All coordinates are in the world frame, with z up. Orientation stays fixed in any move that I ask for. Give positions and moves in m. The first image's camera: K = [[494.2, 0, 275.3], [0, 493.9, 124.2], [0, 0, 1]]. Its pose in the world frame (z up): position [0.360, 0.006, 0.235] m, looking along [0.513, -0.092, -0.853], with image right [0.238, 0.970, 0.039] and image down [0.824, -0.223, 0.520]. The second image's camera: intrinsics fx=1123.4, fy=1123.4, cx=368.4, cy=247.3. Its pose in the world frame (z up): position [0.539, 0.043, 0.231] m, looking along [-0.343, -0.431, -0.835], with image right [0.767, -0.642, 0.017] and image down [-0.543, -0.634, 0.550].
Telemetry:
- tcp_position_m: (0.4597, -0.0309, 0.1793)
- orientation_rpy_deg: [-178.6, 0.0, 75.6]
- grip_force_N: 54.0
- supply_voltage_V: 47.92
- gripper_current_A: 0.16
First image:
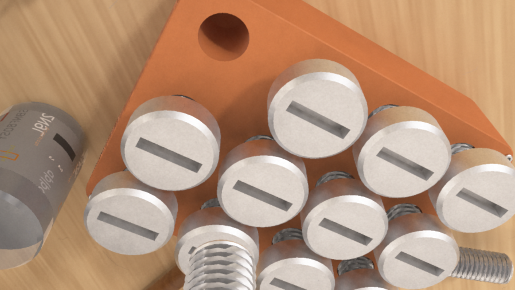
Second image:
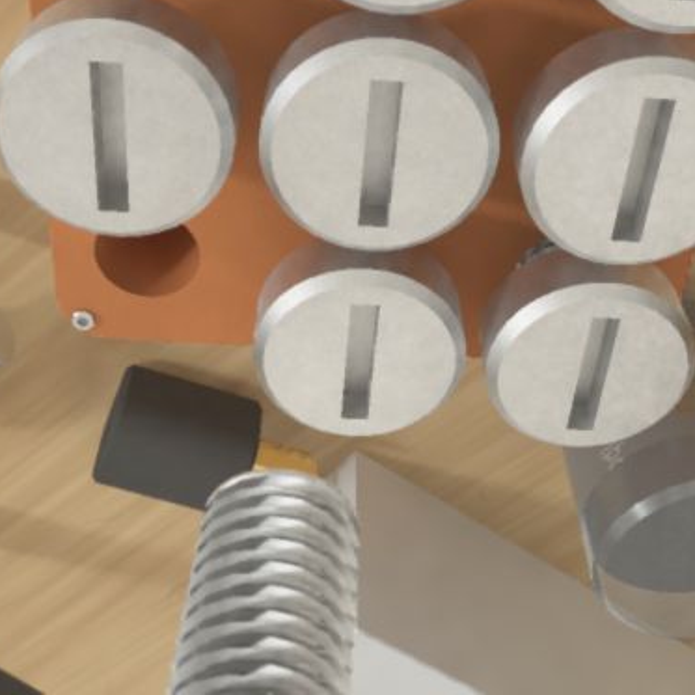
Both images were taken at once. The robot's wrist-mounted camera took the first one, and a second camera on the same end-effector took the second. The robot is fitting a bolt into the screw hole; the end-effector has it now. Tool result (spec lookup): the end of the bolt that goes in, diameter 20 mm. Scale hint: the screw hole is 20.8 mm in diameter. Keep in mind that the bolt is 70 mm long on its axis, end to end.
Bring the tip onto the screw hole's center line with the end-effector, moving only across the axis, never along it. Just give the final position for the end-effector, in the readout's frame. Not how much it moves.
(0.4243, -0.0242, 0.1793)
